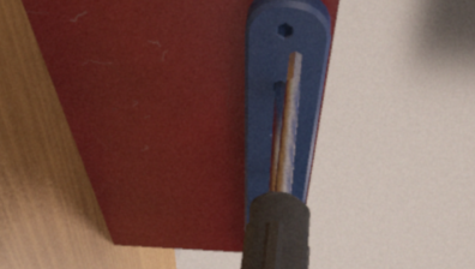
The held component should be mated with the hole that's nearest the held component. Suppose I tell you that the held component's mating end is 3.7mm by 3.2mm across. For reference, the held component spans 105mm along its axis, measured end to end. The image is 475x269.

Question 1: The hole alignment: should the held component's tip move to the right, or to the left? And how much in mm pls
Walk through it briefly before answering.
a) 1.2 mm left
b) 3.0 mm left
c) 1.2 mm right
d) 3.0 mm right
Tip at (295, 56), hole at (284, 31)
Gap along the axis ≈ 9.6 mm
Pushed straight in, it lands at (296, 32)
Its miss has a component of 11.4 px to the right
Scale that way ≈ 3.74 px/mm
Offset = 11.4 / 3.74 = 3.0 mm
=> b

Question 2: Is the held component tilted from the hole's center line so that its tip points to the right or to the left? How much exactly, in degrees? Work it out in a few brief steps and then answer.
Tip at (295, 56)
50 mm back along its center line: (280, 217)
If it were straight, that would be at (291, 214)
The difference has a component of 10.6 px to the left
At about 4.68 px/mm, that's 10.6 / 4.68 = 2.3 mm
Its rear end leans asin(2.3 / 50) = 3° that way, so its tip points to the right
=> right, 3 deg

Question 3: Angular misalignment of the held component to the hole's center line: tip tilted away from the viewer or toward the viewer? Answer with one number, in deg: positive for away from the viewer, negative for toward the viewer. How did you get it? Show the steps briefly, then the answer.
Tip at (295, 56)
50 mm back along its center line: (280, 217)
If it were straight, that would be at (291, 214)
The difference has a component of 3.9 px away from the viewer
At about 2.73 px/mm, that's 3.9 / 2.73 = 1.4 mm
Its rear end leans asin(1.4 / 50) = 2° that way, so its tip points toward the viewer
=> -2

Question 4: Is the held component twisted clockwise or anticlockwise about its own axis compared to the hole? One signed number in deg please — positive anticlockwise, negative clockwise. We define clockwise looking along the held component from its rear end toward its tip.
1
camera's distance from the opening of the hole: 16.0 cm
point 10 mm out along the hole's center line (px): (283, 56)
